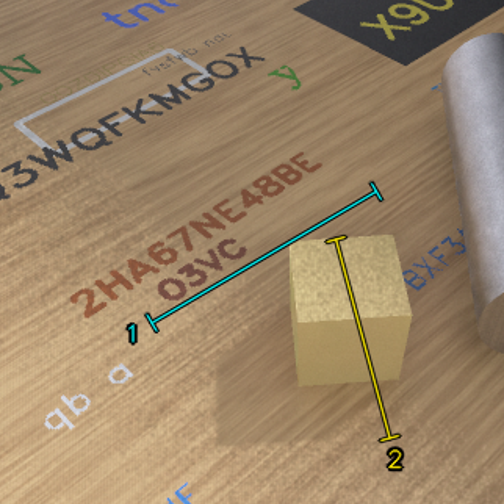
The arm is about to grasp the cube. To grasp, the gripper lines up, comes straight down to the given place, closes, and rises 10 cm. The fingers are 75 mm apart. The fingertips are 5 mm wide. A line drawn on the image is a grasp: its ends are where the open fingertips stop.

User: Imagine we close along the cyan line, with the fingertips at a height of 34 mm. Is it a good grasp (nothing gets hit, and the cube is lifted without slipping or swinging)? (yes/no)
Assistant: no
